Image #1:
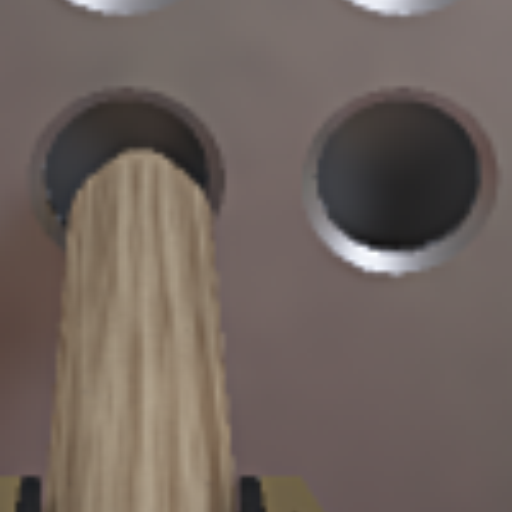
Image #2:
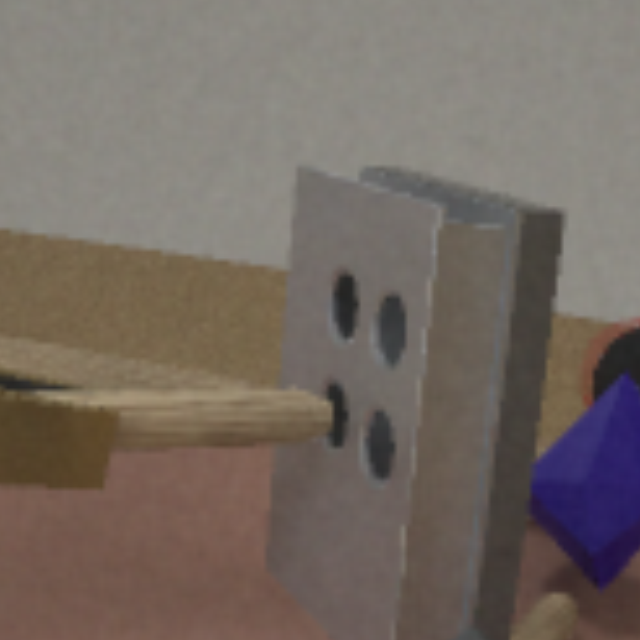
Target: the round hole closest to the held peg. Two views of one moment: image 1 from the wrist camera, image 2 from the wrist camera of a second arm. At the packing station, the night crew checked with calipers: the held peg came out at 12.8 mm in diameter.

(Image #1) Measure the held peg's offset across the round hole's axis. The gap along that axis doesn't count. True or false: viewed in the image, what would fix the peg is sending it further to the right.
False
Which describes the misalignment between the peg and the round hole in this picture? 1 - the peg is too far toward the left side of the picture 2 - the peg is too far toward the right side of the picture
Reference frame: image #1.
2
